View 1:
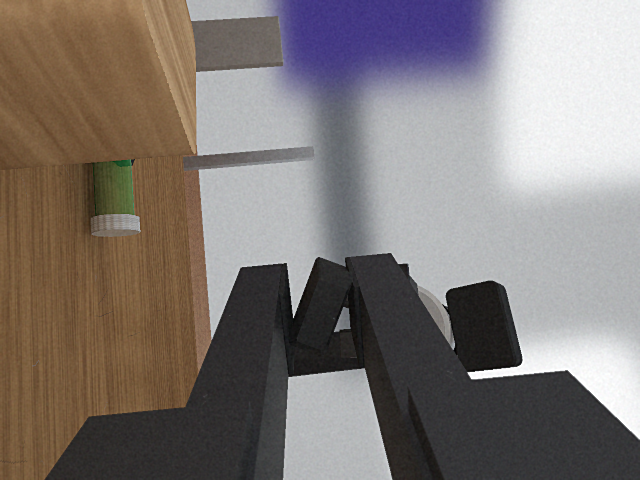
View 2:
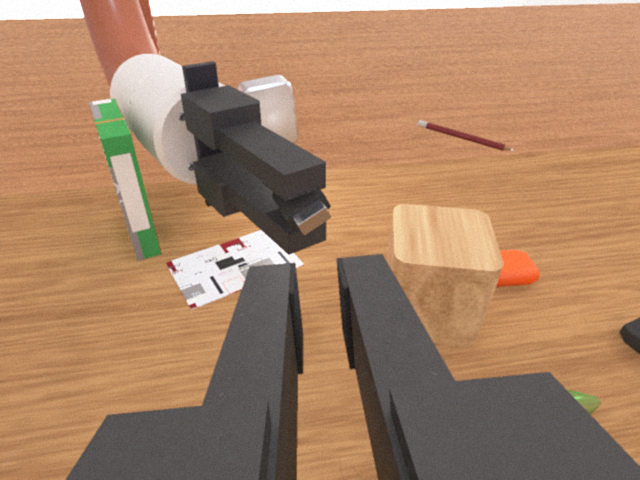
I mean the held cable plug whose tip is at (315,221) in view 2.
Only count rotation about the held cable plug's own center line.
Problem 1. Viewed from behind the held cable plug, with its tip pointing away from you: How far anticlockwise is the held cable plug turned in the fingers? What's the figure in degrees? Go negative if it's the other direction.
-26

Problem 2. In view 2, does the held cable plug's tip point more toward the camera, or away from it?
toward

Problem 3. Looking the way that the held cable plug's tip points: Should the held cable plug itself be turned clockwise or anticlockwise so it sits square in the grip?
anticlockwise

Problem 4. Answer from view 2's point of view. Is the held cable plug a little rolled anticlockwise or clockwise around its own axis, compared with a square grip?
anticlockwise
